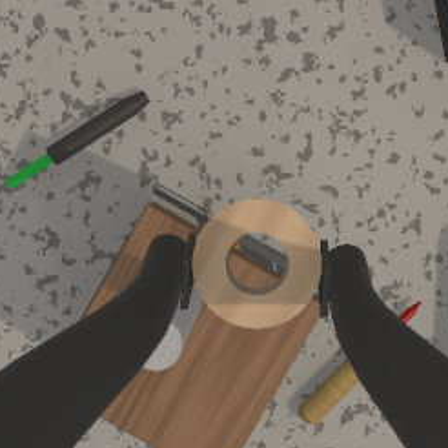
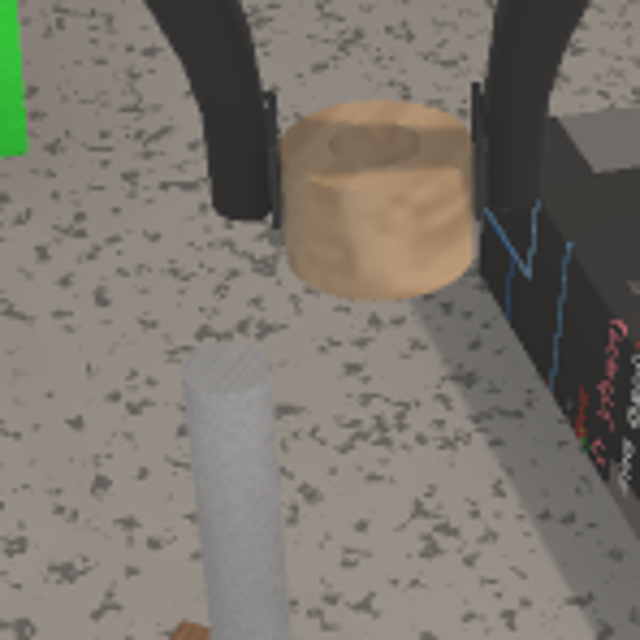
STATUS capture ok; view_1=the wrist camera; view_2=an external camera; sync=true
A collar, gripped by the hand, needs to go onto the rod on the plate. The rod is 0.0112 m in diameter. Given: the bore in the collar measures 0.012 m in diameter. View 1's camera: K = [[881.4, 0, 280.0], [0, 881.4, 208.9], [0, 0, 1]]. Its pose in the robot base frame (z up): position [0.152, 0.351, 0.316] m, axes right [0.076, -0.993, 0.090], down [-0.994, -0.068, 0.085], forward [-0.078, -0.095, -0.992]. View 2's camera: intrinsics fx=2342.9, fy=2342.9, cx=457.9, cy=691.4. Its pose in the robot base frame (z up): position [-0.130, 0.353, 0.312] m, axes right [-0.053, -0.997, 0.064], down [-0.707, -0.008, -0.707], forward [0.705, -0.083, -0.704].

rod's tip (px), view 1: (155, 344)
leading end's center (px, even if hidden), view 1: (257, 259)
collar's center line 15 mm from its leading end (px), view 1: (257, 263)
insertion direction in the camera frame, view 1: [-0.02, -0.04, 1.00]
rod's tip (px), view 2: (225, 368)
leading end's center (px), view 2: (380, 254)
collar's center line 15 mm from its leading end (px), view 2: (376, 149)
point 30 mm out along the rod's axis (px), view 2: (205, 156)
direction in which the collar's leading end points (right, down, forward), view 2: [0.01, 0.76, 0.65]
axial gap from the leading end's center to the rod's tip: 3.2 mm
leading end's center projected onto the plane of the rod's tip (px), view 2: (381, 275)
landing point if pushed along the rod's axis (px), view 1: (257, 257)
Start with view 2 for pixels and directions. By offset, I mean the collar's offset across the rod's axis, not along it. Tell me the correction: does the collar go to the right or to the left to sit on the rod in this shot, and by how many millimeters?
To the left, 20.7 millimeters
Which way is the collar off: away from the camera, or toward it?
away
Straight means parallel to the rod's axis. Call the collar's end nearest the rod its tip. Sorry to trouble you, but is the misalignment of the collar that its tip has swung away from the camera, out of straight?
No
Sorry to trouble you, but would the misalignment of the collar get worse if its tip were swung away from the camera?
No
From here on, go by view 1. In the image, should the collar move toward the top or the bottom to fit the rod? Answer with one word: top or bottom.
bottom
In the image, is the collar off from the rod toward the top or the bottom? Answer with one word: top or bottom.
top
